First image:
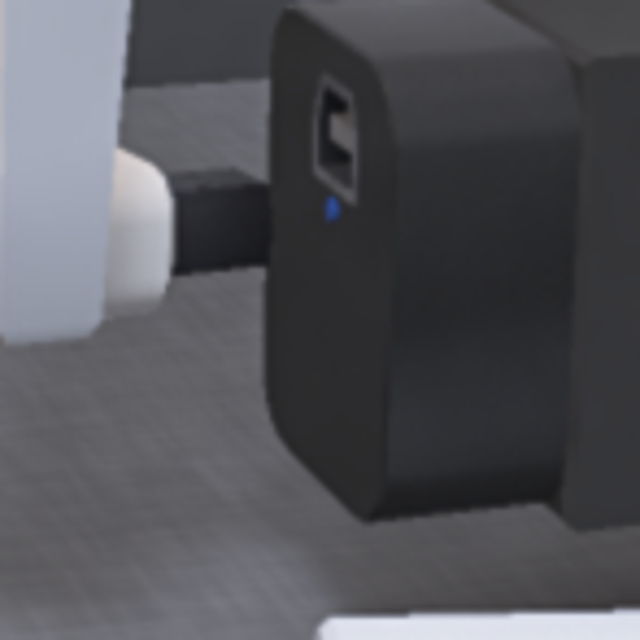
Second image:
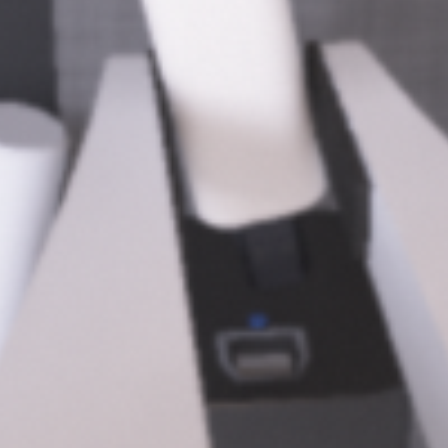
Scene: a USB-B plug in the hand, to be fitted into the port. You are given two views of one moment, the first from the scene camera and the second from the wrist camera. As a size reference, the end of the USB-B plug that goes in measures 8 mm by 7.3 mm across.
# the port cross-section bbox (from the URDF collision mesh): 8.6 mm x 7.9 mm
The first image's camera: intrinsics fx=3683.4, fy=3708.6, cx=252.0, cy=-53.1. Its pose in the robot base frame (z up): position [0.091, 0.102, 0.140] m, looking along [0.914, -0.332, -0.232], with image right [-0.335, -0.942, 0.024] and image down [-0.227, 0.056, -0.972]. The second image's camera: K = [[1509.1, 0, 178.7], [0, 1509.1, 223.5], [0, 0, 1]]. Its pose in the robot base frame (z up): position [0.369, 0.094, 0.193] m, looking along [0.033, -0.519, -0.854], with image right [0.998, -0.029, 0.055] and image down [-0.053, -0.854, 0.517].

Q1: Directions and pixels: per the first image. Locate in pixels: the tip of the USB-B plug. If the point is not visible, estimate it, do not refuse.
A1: (250, 214)
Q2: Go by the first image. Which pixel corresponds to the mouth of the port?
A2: (335, 136)
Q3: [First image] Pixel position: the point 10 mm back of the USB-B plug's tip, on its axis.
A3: (152, 224)
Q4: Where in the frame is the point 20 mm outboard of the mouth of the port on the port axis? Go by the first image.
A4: (121, 153)
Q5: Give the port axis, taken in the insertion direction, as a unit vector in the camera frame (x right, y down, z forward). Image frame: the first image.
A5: [0.94, -0.06, 0.33]
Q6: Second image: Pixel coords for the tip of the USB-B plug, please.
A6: (277, 271)
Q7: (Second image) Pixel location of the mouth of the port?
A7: (263, 355)
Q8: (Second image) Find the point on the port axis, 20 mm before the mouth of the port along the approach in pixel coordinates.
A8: (263, 211)
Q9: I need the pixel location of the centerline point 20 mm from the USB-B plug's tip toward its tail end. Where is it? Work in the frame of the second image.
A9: (246, 132)
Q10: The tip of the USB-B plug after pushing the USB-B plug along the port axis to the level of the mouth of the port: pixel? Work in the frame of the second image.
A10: (277, 318)
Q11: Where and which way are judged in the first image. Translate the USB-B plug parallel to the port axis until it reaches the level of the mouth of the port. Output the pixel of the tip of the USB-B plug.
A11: (323, 208)
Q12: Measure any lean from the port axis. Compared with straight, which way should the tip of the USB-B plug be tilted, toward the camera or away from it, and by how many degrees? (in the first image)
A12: Toward the camera, 11.3°
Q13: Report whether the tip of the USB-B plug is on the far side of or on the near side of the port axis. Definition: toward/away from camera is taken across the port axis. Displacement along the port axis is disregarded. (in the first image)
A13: Far side
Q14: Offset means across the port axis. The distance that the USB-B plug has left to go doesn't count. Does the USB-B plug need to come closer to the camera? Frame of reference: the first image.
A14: Yes.
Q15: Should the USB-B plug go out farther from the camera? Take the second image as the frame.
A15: No
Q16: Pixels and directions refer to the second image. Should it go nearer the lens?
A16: Yes
